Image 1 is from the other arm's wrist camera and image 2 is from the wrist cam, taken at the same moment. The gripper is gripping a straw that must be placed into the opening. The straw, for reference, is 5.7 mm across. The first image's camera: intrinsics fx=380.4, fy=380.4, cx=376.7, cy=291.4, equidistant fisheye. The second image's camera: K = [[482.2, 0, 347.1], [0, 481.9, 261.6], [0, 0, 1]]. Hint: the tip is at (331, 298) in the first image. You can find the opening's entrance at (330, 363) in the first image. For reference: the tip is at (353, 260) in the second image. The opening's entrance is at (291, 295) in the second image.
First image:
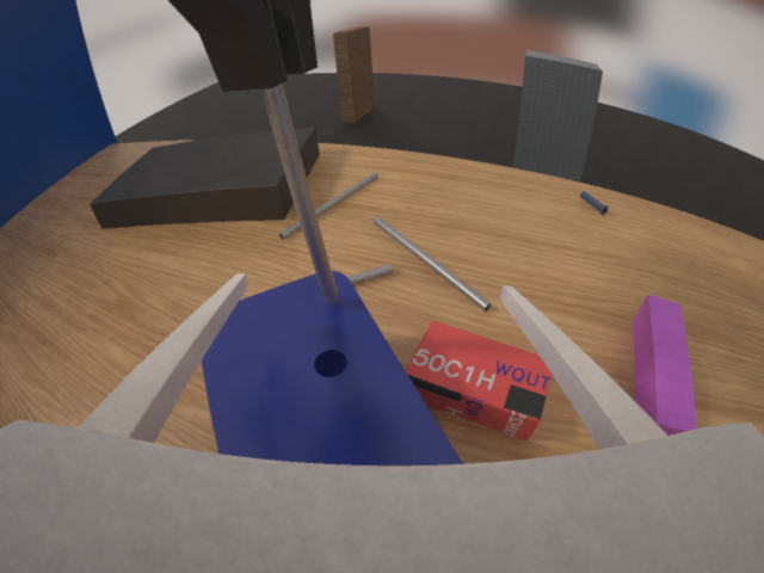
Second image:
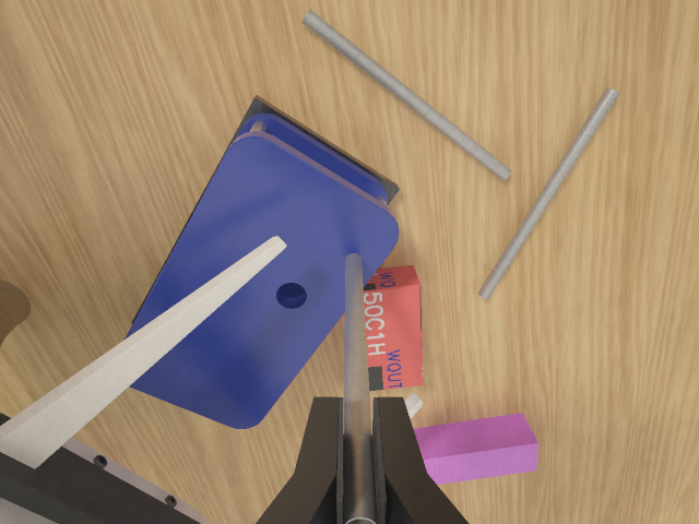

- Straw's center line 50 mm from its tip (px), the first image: (297, 183)
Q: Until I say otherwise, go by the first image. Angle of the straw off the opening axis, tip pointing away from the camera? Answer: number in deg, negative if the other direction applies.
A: 0
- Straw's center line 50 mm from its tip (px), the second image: (355, 341)
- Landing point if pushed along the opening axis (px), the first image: (333, 303)
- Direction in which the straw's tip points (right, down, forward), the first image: [0.13, 0.69, 0.71]
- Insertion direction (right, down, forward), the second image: [-0.06, -0.47, 0.88]
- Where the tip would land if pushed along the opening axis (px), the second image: (352, 256)
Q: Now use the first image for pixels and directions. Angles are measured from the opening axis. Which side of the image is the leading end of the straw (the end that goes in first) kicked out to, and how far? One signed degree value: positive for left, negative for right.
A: -4°
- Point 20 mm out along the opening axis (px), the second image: (288, 327)
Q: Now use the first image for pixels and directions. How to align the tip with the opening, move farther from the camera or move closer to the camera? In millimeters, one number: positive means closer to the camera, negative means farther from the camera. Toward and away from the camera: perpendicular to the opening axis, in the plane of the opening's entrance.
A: 27.2
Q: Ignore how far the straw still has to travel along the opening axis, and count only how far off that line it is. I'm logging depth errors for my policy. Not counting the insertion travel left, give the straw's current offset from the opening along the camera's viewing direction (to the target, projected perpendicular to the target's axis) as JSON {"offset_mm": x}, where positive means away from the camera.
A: {"offset_mm": 27.2}
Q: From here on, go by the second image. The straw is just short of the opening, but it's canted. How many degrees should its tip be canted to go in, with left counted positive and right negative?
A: +3°
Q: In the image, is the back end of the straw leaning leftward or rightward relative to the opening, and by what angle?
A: Leftward, 3°
